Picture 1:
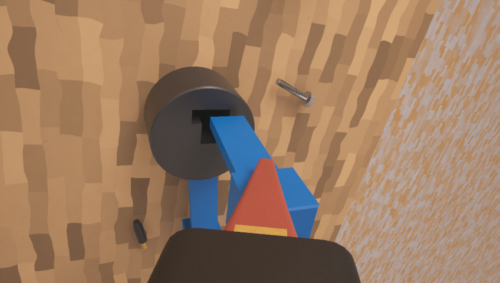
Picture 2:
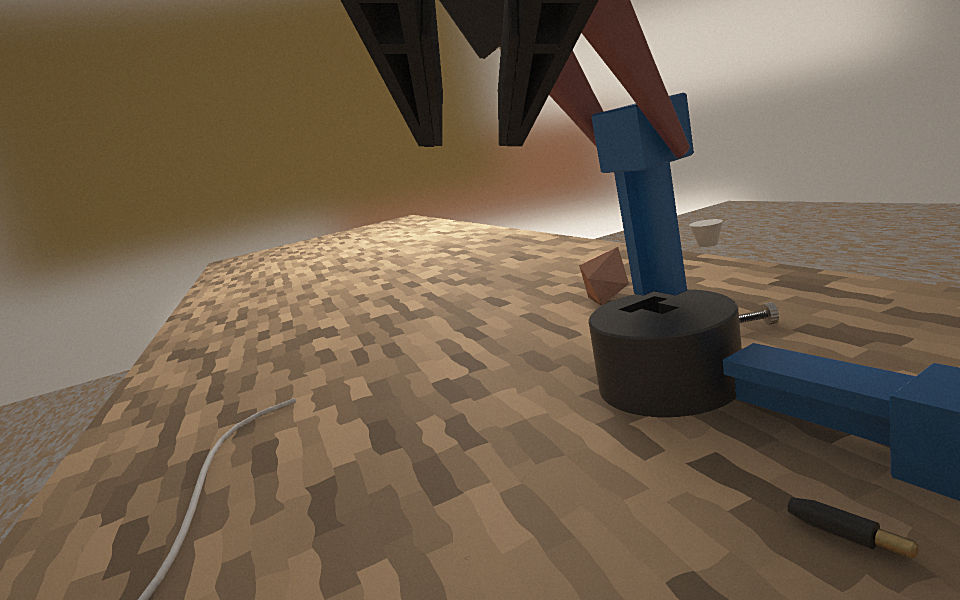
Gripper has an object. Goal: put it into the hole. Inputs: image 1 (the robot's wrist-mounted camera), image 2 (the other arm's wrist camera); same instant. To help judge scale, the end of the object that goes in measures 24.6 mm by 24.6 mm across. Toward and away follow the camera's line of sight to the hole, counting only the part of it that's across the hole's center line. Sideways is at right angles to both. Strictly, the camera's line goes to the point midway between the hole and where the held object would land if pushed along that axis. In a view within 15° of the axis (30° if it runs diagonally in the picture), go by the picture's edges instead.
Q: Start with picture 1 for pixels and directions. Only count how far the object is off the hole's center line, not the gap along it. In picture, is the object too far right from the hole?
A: Yes

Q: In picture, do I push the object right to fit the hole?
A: No

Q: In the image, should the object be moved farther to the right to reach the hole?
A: No

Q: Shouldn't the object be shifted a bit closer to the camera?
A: Yes

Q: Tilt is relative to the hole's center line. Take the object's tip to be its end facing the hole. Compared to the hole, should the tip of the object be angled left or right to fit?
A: Left.

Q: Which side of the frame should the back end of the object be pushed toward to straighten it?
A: Right

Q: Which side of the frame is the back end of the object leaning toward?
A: Left
